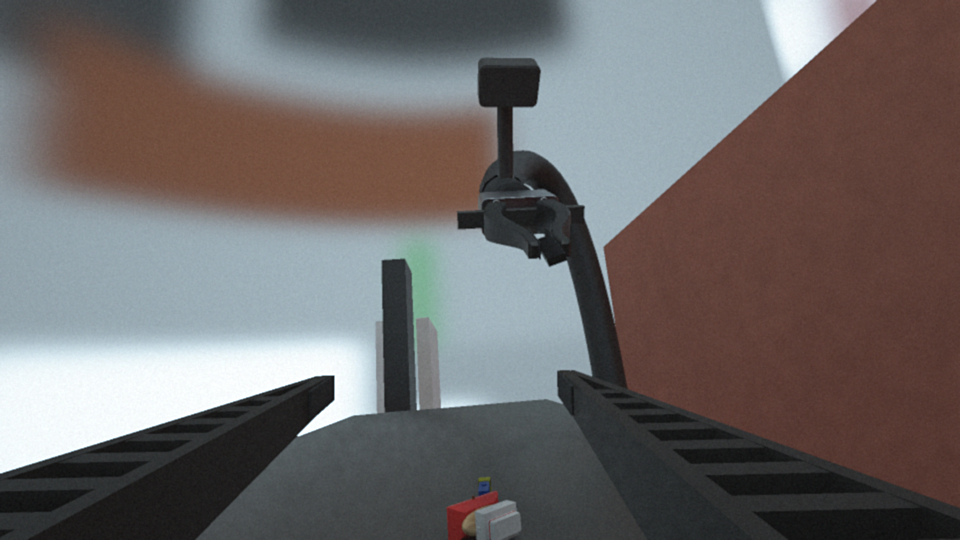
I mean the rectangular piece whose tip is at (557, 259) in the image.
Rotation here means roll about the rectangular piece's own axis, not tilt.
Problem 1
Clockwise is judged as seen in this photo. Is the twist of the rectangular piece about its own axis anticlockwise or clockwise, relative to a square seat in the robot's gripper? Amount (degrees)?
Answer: 18° anticlockwise

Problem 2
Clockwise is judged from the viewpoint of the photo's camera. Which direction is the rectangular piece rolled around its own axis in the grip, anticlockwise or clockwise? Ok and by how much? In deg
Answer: 18° anticlockwise

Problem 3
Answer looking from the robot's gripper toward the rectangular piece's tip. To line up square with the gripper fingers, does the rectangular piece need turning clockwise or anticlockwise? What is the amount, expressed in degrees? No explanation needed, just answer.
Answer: 18° anticlockwise

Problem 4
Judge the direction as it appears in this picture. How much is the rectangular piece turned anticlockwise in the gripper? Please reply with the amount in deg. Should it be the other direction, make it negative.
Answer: 18
